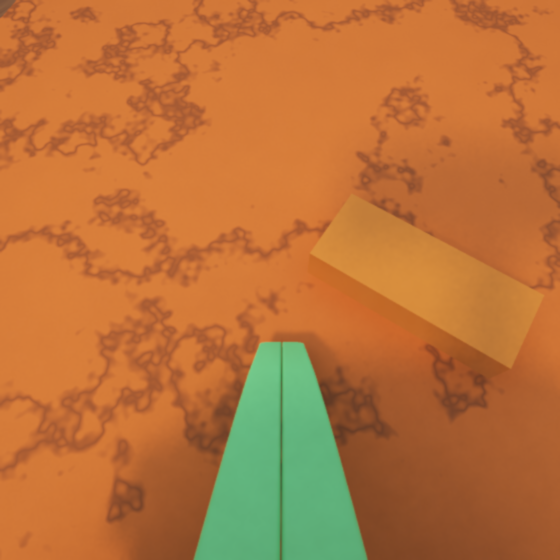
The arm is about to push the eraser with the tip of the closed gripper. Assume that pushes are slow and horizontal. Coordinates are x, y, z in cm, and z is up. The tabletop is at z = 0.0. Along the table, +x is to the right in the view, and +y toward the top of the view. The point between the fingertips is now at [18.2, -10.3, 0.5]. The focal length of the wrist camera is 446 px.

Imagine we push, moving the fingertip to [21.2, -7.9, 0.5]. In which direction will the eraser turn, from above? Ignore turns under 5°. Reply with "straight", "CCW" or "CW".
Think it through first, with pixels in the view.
The push goes from [281, 348] to [390, 264].
In the view, it goes mostly right.
The center of mass is at [417, 282].
The push's line passes above the center of mass.
Pushing right, above the center of mass, turns it clockwise.
Answer: CW

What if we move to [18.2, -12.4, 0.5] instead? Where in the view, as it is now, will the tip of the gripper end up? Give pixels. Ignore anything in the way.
[281, 437]

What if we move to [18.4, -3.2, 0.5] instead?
[286, 129]
